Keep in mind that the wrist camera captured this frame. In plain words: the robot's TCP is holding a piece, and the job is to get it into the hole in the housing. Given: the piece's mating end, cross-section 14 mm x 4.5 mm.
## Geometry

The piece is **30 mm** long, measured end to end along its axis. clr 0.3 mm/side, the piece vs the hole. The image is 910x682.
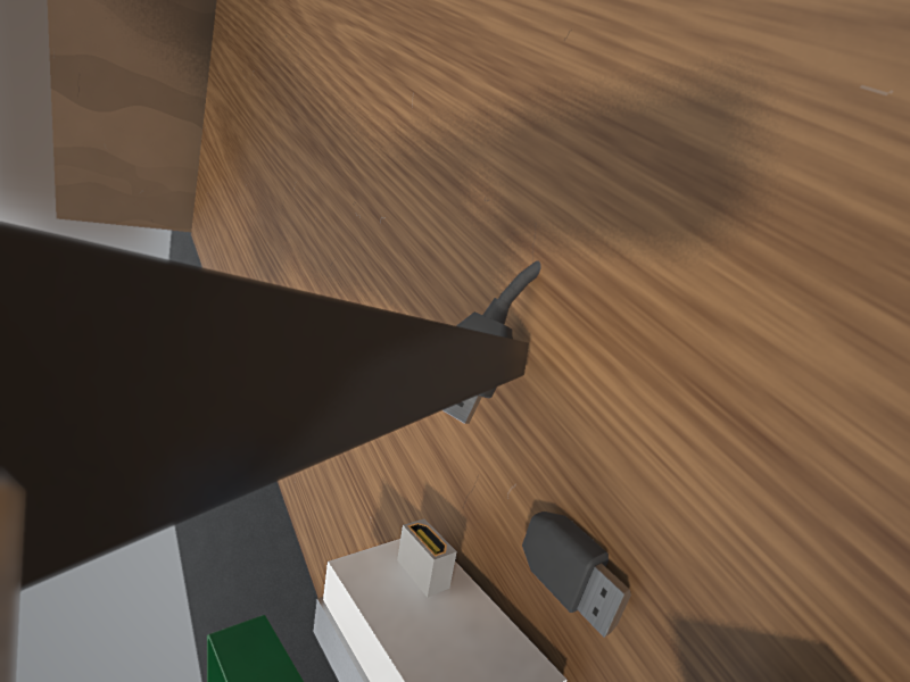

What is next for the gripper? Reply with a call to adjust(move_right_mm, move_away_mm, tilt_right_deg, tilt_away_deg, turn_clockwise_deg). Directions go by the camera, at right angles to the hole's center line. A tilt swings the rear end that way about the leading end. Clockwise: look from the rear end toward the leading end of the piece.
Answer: adjust(0.5, 1.3, -16, -13, 18)
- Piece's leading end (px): [449, 413]
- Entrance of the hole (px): [429, 538]
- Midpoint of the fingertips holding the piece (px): [483, 350]
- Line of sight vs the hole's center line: 53.9°
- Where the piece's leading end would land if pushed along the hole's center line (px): [426, 540]
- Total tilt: 20.1°
